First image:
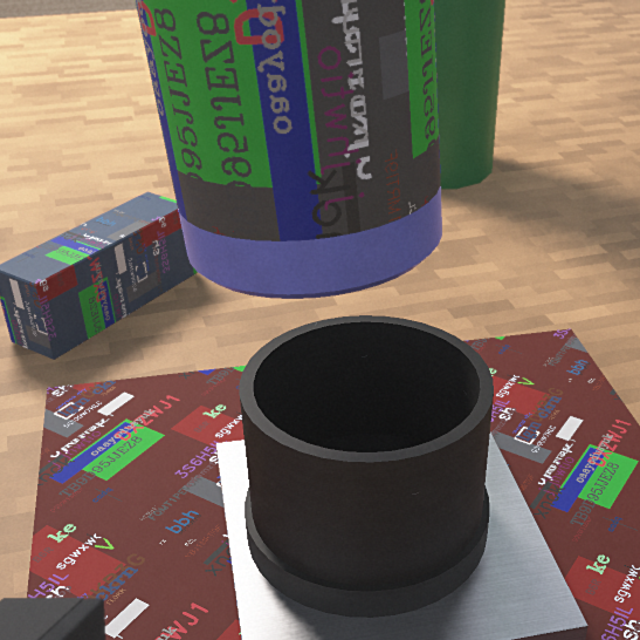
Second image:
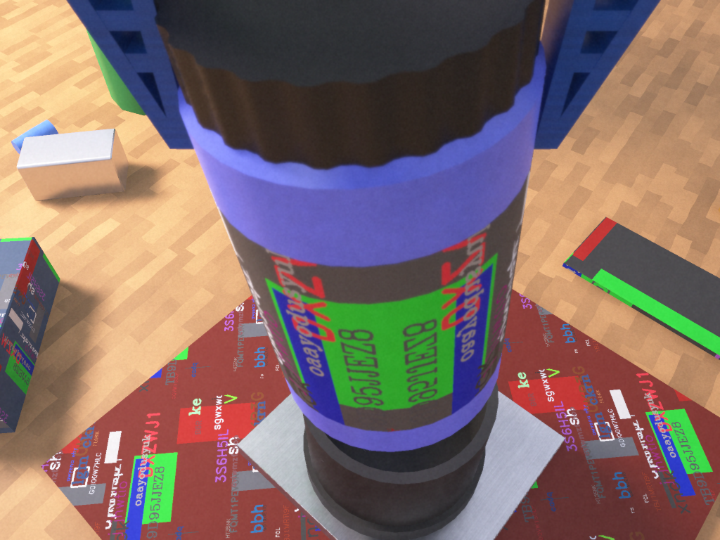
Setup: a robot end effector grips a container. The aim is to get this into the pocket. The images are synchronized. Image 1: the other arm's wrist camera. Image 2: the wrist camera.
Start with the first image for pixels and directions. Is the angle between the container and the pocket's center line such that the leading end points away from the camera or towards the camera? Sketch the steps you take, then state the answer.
Leading end at (316, 244)
30 mm back along its center line: (299, 103)
If it were straight, that would be at (311, 106)
The difference has a component of 2.8 px away from the camera
At about 1.74 px/mm, that's 2.8 / 1.74 = 1.6 mm
Its top leans asin(1.6 / 30) = 3° that way, so its leading end points towards the camera
So: towards
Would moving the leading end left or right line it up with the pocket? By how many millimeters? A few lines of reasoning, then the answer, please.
Leading end at (316, 244), pocket at (367, 381)
Gap along the axis ≈ 40.9 mm
Pushed straight in, it lands at (322, 398)
Its miss has a component of 44.8 px left
Scale that way ≈ 4.08 px/mm
Offset = 44.8 / 4.08 = 11.0 mm
So: 11.0 mm right
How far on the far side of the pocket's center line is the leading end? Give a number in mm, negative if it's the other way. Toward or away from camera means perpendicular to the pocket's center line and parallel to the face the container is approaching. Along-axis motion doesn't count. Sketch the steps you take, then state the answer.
The first image: leading end at (316, 244), pocket at (367, 381)
The second image: leading end at (391, 351), pocket at (398, 385)
Let g be the gap along the axis, d the offset away from the first image's camera, and s the offset to the right in the first image
s ≈ -11.0 mm
In the first image it looks 29.4 mm out along the axis: 0.82 g + 0.57 d + 0.02 s = 29.4
In the second image it looks -2.8 mm across the axis (right is positive): -0.71 d + 0.7 s = -2.8
Solving: g = 40.9 mm, d = -6.9 mm
So: -6.9
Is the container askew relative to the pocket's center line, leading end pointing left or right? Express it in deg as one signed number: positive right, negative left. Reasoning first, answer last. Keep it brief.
Leading end at (316, 244)
30 mm back along its center line: (299, 103)
If it were straight, that would be at (311, 106)
The difference has a component of 11.6 px left
At about 5.09 px/mm, that's 11.6 / 5.09 = 2.3 mm
Its top leans asin(2.3 / 30) = 4° that way, so its leading end points right
So: 4
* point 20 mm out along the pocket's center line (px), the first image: (366, 311)
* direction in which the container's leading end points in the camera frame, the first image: [0.06, 0.82, 0.57]
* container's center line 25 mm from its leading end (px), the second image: (384, 294)
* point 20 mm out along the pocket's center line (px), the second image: (401, 353)
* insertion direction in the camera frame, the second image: [0.00, 0.63, 0.78]
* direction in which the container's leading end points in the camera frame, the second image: [0.09, 0.62, 0.78]
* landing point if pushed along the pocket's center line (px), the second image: (386, 421)
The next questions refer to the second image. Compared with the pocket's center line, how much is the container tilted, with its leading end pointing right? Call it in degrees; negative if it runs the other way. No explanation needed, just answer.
5
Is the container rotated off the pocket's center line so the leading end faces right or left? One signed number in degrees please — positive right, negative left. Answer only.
5
